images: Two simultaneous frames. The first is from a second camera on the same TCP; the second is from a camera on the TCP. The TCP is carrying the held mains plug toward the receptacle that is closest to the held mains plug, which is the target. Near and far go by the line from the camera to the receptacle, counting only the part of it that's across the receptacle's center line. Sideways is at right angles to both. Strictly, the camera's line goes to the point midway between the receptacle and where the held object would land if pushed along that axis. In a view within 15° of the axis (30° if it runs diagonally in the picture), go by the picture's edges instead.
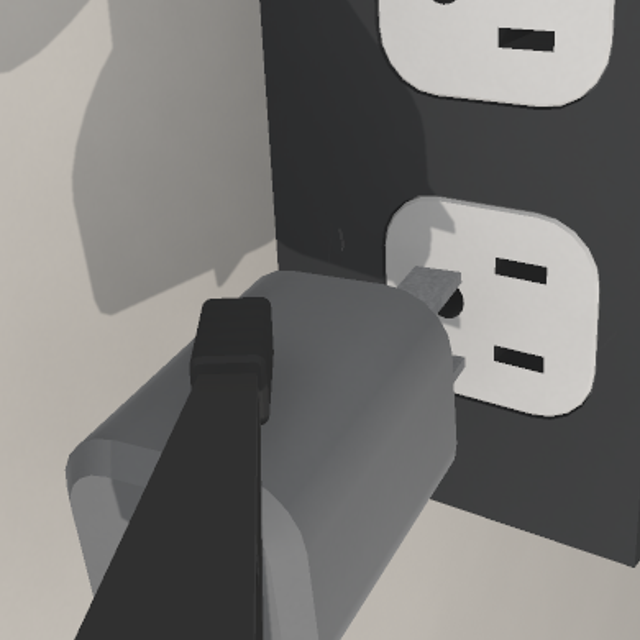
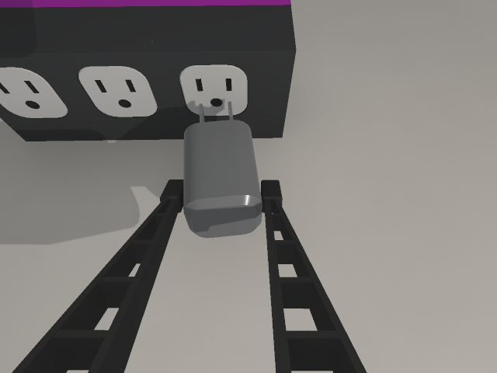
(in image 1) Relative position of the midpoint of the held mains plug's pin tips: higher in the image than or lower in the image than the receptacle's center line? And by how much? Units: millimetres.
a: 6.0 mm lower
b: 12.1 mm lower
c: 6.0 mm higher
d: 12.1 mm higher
c

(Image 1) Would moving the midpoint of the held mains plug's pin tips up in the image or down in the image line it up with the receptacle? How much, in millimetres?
6.0 mm down

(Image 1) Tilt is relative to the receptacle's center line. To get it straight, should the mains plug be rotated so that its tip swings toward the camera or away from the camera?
Toward the camera

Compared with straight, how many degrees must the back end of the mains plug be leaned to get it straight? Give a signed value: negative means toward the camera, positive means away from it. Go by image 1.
+2°

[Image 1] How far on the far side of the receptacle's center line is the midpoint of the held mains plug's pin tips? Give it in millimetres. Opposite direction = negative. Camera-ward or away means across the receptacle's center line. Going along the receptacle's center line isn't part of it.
6.5
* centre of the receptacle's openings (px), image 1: (484, 307)
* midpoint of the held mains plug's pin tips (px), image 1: (405, 309)
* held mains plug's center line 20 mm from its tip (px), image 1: (340, 388)
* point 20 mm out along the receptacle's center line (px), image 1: (406, 368)
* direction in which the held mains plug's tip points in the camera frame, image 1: [0.47, -0.46, 0.76]
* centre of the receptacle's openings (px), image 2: (215, 93)
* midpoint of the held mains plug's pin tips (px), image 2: (216, 116)
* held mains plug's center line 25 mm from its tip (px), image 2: (220, 157)
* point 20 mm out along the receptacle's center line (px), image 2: (213, 129)
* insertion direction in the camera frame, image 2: [-0.02, -0.90, 0.44]
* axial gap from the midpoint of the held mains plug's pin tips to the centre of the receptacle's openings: 5.4 mm
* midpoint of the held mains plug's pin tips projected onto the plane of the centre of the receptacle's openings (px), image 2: (217, 106)
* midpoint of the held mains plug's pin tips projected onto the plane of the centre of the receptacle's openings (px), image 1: (426, 295)
